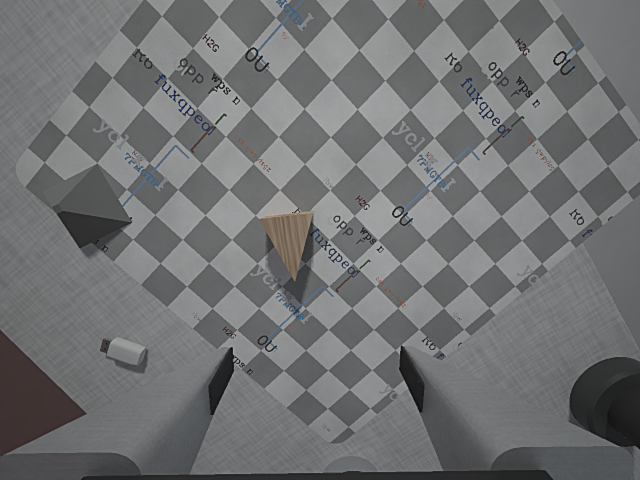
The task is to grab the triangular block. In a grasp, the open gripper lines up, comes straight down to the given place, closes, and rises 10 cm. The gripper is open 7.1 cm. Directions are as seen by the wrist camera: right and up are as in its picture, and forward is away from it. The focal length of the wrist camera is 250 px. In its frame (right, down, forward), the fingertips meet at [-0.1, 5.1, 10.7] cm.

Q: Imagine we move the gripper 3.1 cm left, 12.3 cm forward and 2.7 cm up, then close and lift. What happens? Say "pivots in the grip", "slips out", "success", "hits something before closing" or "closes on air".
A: success

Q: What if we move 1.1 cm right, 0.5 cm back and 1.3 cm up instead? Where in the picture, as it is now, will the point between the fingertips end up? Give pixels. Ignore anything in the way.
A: [343, 332]

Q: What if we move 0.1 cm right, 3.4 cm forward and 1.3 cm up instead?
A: [319, 306]

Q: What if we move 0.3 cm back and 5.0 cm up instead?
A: [316, 240]

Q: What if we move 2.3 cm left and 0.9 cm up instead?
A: [262, 337]
